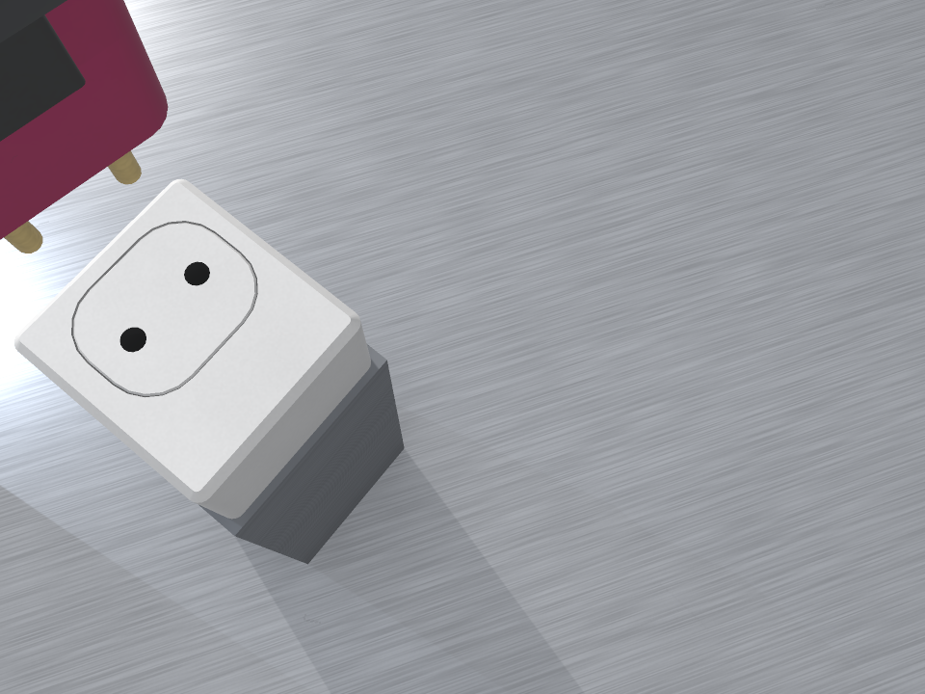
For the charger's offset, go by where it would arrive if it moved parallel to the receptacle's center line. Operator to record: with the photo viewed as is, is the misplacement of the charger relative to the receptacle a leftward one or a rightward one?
Leftward

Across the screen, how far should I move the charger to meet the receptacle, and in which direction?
1.1 mm to the right

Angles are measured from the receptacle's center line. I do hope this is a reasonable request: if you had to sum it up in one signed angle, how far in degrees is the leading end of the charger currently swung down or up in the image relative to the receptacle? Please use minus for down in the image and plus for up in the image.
+3.9°

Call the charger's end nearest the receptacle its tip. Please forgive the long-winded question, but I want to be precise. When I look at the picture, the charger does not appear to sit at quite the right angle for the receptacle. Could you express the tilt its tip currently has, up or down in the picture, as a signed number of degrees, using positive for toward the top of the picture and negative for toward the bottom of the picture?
+3.9°

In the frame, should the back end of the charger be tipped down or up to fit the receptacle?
up

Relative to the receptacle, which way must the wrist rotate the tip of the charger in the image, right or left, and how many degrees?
Right, 4.6 degrees

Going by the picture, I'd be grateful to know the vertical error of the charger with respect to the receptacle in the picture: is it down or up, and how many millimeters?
Up, 1.5 mm

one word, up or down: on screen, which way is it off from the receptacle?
up

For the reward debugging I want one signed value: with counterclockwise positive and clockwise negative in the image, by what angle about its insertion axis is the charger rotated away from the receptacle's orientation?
-9.9°
